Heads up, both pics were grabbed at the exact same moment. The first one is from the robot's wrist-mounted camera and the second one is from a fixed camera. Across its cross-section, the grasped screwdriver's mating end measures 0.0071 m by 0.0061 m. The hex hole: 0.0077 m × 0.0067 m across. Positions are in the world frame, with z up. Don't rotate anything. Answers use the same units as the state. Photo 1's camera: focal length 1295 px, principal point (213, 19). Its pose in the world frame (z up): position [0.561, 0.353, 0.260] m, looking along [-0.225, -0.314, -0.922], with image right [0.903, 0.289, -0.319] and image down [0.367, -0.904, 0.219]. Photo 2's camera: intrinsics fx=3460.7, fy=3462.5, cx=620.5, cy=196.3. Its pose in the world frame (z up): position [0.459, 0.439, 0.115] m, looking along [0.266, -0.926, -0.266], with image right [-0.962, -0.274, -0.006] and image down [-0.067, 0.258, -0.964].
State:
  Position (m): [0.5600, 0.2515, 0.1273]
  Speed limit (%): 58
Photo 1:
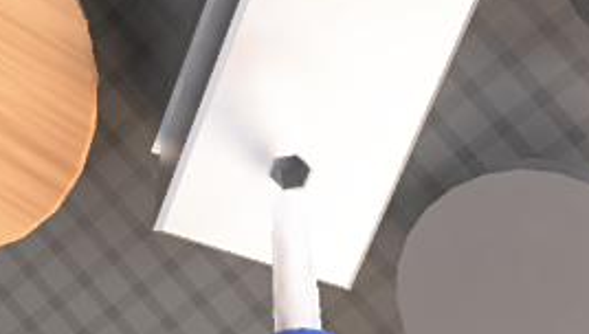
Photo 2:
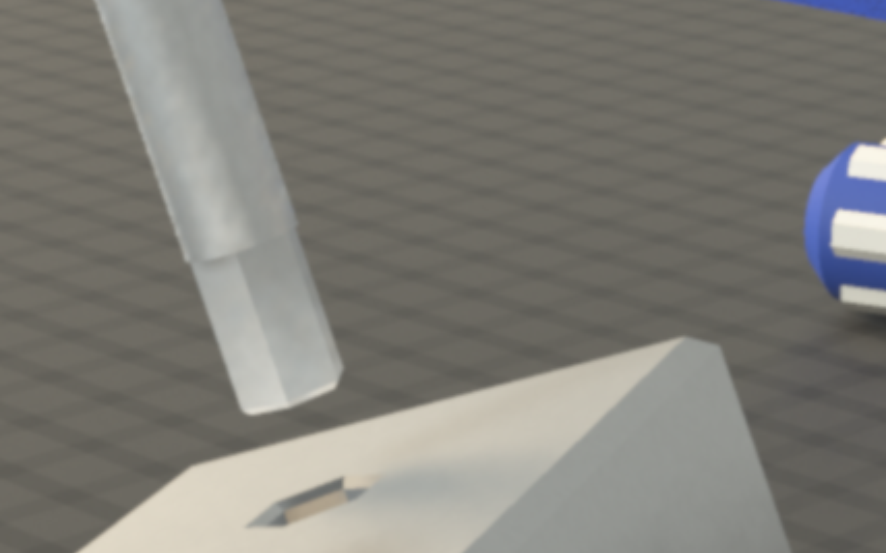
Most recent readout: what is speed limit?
58%

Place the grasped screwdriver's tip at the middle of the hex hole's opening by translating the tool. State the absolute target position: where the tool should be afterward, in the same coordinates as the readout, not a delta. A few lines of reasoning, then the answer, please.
Now at [0.5600, 0.2515, 0.1273]
Move by [-0.0025, 0.0037, -0.0052]
x: 0.5600 - 0.0025 = 0.5575
y: 0.2515 + 0.0037 = 0.2552
z: 0.1273 - 0.0052 = 0.1221
So: [0.5575, 0.2552, 0.1221]
